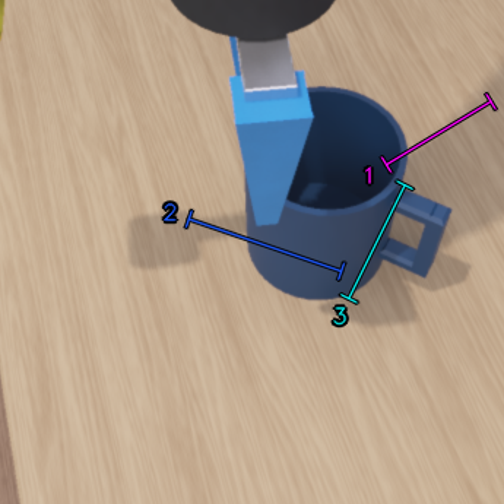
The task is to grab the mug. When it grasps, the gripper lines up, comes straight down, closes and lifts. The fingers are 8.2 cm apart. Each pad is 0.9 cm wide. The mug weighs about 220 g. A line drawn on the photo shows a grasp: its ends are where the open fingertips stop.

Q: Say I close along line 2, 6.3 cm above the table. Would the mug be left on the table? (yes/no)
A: yes
